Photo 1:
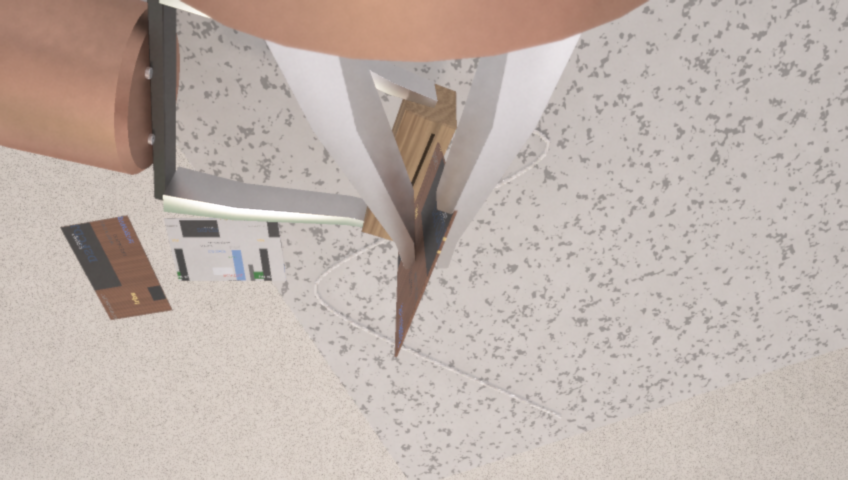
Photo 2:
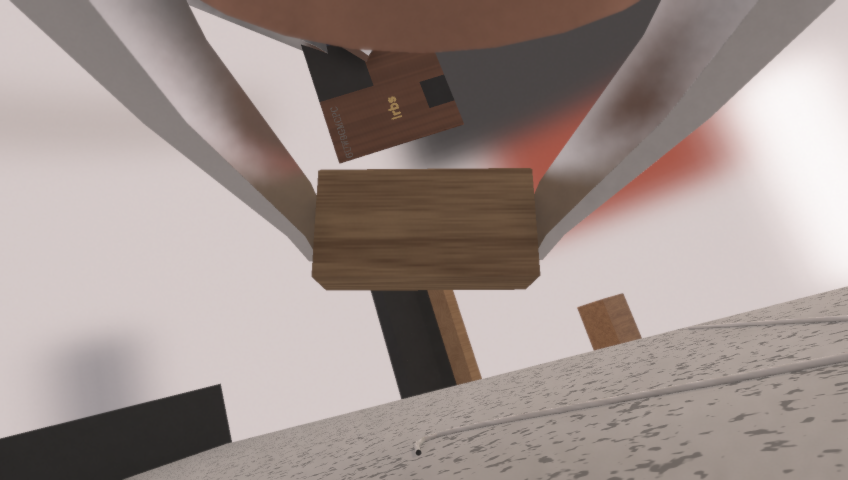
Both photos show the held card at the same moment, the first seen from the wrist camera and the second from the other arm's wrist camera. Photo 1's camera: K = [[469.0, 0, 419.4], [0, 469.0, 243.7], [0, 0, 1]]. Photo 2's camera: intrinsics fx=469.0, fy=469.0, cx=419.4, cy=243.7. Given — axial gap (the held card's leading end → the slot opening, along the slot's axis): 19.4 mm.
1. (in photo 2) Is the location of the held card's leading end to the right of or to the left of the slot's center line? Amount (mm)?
4 mm left
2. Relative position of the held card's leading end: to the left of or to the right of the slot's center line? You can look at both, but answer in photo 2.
left
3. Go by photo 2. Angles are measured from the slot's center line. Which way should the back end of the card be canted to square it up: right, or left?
It should be canted right.
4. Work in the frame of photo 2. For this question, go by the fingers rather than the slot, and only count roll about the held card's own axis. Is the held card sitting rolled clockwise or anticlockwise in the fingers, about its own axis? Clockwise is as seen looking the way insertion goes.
clockwise
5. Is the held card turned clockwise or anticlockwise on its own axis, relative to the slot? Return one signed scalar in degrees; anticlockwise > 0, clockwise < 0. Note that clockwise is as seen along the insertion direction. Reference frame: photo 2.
-0.1
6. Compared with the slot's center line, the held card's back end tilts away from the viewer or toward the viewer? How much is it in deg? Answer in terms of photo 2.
1.2° toward
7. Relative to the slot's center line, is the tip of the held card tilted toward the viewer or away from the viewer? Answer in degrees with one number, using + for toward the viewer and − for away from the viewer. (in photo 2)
-1.2
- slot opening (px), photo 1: (414, 180)
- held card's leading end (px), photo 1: (417, 197)
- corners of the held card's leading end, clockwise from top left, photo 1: (436, 145), (438, 145), (400, 245), (398, 244)
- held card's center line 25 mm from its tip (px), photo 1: (419, 215)
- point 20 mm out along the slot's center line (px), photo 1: (411, 204)
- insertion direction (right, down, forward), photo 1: [0.05, -0.67, 0.74]
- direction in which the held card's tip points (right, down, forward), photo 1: [-0.03, -0.40, 0.92]
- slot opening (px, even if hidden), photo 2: (412, 185)
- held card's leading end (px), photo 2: (402, 143)
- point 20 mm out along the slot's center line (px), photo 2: (412, 140)
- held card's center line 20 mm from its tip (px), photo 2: (387, 102)
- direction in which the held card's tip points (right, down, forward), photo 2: [0.32, 0.91, -0.24]
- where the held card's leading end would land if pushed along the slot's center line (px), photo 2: (401, 187)
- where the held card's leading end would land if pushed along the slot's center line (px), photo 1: (419, 174)
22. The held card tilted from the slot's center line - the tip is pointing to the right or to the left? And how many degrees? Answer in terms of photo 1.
2.8° left
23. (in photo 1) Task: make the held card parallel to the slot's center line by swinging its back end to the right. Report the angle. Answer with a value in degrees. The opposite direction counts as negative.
-2.8
